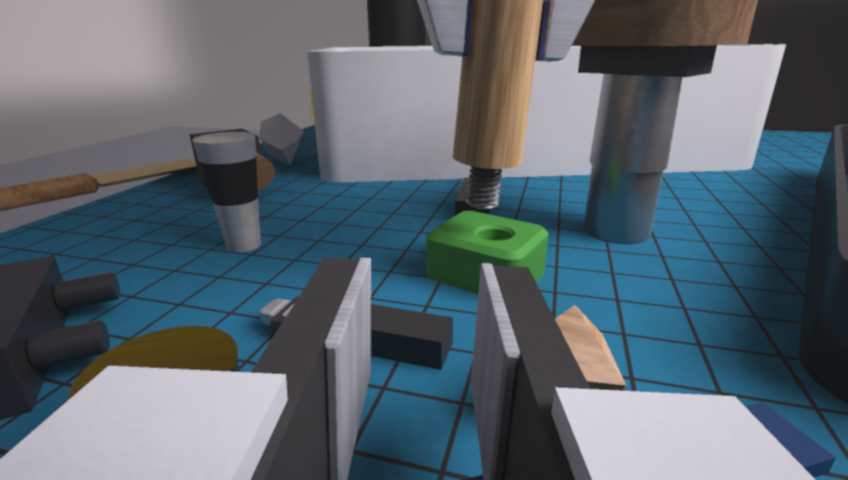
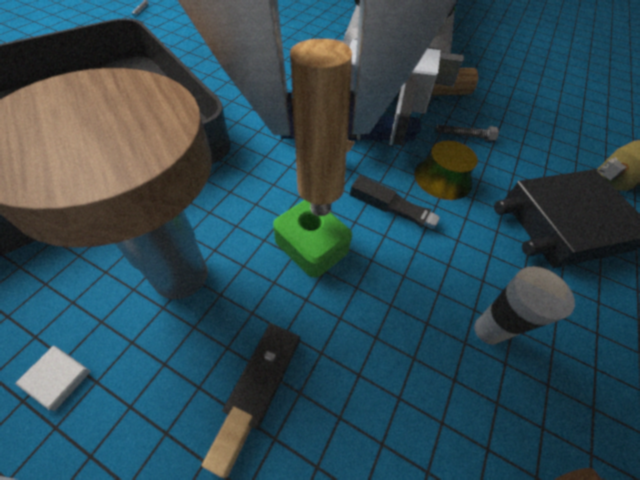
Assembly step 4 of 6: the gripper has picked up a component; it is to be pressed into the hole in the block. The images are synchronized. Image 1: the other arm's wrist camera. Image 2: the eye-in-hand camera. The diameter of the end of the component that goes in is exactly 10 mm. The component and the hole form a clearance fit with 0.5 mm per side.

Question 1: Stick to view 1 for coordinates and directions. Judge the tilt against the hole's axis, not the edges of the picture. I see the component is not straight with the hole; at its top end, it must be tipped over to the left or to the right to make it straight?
It must be tipped to the left.

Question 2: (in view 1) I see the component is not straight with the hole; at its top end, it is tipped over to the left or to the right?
It is tipped to the right.

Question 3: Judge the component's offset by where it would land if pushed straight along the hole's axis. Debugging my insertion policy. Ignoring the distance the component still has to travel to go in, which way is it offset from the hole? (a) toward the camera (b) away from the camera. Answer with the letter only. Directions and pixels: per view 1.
a

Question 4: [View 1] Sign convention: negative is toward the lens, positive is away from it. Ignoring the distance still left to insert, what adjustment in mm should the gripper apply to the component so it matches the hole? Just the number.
1

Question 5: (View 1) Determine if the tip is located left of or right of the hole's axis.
left

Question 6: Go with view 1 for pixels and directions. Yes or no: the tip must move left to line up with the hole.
no
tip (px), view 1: [482, 203]
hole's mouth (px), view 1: [494, 232]
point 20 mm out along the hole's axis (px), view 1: [497, 170]
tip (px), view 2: [320, 209]
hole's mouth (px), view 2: [310, 220]
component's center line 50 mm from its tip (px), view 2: [321, 112]
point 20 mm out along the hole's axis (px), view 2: [312, 193]
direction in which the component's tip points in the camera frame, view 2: [0.00, 0.59, 0.80]
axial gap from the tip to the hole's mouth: 10 mm
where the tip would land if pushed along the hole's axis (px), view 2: [319, 221]
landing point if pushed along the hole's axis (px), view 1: [480, 233]
